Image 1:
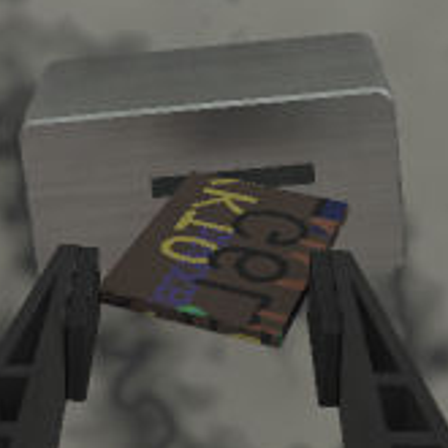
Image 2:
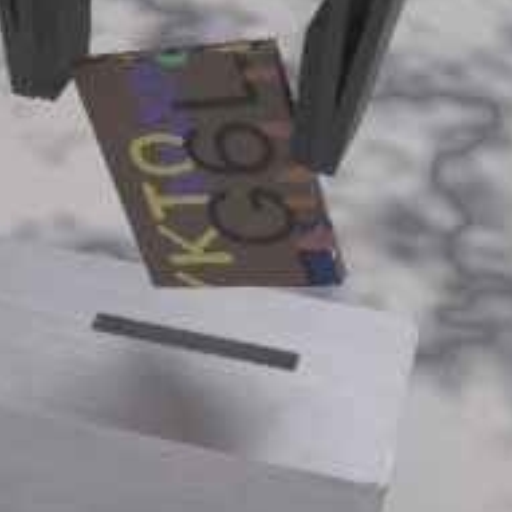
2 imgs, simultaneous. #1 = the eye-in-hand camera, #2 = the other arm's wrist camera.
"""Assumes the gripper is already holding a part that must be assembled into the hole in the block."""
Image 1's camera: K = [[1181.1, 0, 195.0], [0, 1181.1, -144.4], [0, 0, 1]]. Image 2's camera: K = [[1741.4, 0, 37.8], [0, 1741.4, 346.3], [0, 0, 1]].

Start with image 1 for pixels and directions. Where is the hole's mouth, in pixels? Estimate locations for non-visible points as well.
(232, 180)

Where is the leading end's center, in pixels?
(268, 192)

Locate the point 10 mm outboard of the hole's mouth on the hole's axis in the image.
(233, 212)

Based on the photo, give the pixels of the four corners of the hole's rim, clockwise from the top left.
(149, 178), (313, 163), (315, 183), (152, 198)

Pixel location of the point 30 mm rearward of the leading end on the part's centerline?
(191, 308)

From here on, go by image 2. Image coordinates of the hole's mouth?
(194, 341)

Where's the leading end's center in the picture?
(248, 282)

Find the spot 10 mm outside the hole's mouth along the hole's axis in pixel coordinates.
(200, 278)

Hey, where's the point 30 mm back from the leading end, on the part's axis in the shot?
(173, 67)

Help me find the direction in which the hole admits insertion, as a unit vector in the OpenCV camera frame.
[-0.01, 0.73, 0.68]

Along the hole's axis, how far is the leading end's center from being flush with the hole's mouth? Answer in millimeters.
9 mm

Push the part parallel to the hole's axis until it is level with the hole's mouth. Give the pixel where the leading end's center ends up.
(241, 339)

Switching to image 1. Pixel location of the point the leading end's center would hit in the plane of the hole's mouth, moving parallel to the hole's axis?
(266, 164)

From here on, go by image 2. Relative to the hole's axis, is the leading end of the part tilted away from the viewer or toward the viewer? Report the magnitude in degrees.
toward, 3 degrees

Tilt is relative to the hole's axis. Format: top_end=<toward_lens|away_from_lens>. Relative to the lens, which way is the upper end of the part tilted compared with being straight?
top_end=away_from_lens

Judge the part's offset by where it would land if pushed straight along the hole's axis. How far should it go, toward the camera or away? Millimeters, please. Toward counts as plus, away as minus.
+1 mm

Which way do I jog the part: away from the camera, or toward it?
toward

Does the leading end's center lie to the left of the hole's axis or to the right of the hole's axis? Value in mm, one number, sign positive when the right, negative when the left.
6

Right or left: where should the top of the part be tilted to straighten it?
right

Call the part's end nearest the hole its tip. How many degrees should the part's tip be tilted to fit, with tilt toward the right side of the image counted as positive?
-21°

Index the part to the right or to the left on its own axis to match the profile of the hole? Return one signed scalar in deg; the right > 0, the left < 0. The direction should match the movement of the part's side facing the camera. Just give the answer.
7

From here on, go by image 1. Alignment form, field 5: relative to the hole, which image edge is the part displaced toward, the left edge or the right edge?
Right edge
